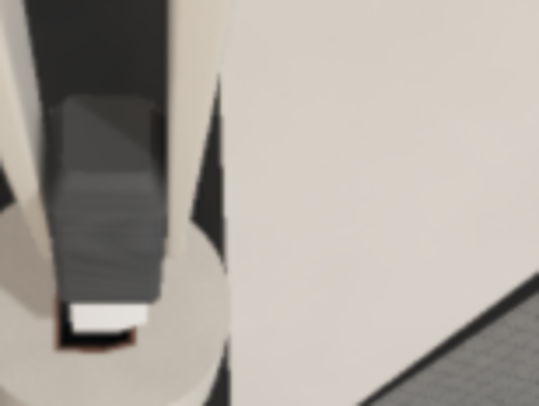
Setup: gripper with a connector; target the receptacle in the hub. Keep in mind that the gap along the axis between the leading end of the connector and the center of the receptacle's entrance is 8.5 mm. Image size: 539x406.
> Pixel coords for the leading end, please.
[110, 302]
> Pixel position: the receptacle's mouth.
[95, 321]
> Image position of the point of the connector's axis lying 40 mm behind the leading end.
[107, 172]
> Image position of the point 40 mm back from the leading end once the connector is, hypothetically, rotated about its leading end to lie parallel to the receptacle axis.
[123, 157]
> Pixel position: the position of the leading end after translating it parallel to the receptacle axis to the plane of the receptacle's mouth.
[108, 325]
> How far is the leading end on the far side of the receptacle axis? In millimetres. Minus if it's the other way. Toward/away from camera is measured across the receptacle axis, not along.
-0.7
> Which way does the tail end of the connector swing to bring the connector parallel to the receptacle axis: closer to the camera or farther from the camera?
farther
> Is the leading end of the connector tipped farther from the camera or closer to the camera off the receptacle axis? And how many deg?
farther, 4 degrees
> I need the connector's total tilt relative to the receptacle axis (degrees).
5 degrees
